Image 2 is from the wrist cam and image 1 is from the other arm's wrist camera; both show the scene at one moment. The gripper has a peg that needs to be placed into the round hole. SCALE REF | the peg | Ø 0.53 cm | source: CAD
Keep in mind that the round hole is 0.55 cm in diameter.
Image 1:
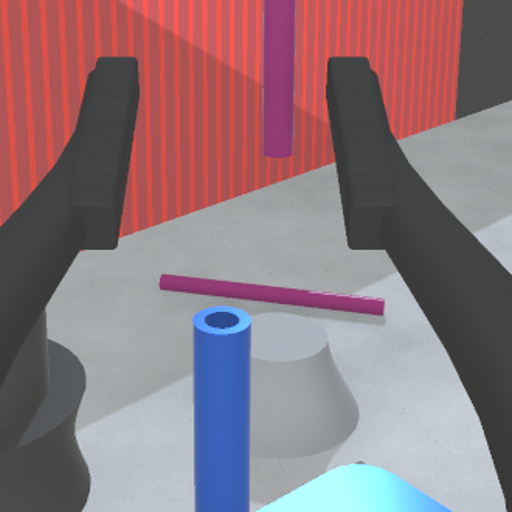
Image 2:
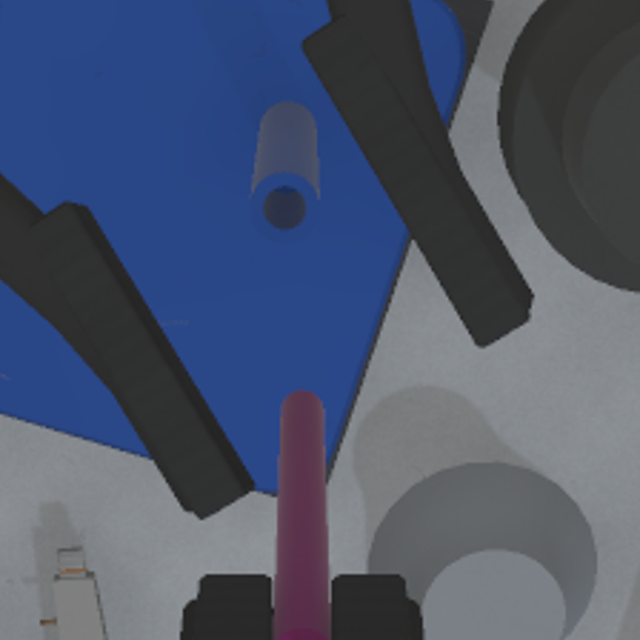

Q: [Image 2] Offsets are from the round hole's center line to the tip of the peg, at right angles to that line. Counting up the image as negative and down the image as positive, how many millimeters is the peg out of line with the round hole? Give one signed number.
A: +20 mm
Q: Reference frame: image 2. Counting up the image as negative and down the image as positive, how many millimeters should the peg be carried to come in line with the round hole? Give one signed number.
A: -20 mm
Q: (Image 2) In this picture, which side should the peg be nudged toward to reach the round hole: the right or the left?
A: It should be nudged toward the left.
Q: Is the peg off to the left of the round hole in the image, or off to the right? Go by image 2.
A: It's off to the right.
